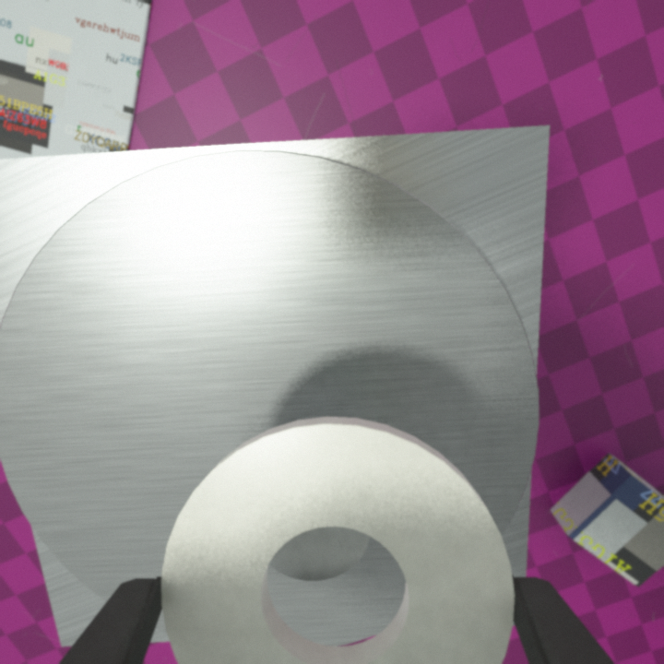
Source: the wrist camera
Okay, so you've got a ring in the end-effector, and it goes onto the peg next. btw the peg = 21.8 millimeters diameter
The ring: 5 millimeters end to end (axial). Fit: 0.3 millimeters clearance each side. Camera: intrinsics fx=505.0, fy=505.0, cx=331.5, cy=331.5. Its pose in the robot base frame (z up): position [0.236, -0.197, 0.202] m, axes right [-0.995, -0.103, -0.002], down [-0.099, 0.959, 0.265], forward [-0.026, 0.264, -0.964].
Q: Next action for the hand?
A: Tilt the ring's rear end 3° right and 12° away from the camera, pivoting on its leading end. Move the ring 4 mm left and 1 mm away from the camera. Then guide it straight on.
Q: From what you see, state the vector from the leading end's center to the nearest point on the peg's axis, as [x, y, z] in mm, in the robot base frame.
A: [4.3, 1.3, 0.0]
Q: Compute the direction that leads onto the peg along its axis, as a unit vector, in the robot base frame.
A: [0.00, 0.00, -1.00]
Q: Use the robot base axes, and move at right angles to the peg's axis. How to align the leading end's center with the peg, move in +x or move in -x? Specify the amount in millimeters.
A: 4 mm +x
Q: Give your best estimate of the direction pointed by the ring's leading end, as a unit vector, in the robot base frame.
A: [-0.08, 0.20, -0.98]
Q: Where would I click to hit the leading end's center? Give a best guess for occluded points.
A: [335, 579]
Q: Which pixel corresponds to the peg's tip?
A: [311, 532]
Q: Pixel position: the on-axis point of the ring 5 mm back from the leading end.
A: [334, 597]
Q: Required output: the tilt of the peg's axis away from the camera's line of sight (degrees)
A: 37
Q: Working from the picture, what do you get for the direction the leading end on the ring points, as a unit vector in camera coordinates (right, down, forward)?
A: [0.06, -0.06, 1.00]
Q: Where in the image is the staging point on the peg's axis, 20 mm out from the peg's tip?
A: [306, 619]
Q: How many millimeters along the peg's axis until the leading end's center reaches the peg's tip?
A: 13 mm
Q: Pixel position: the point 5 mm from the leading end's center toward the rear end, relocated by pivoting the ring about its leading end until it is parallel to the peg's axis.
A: [336, 604]
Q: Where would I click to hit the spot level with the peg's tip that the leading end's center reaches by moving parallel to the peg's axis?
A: [335, 528]
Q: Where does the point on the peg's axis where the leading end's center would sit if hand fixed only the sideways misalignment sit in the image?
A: [308, 583]
